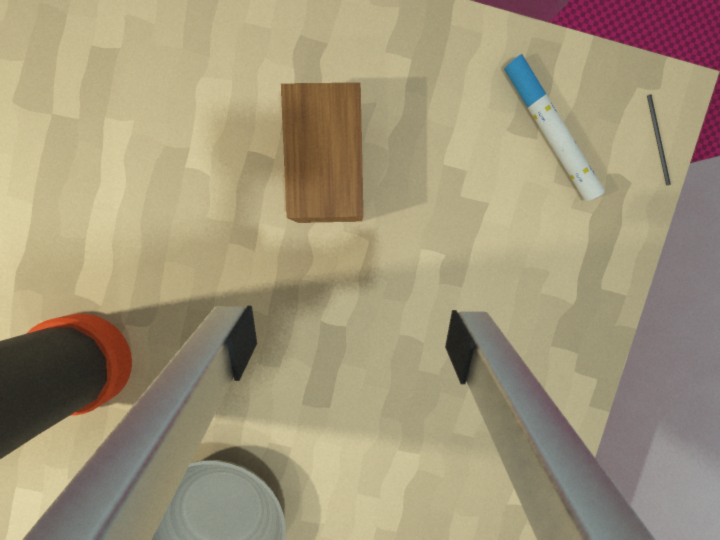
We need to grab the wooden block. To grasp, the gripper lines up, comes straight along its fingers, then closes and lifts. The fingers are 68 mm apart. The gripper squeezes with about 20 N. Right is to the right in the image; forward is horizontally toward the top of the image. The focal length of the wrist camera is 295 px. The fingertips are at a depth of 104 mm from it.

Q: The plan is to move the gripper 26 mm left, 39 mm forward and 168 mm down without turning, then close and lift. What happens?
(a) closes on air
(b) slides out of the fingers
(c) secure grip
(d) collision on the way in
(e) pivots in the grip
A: a

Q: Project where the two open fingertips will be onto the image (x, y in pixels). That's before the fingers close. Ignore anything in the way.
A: (287, 233) and (362, 235)

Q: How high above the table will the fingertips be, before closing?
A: 7 mm
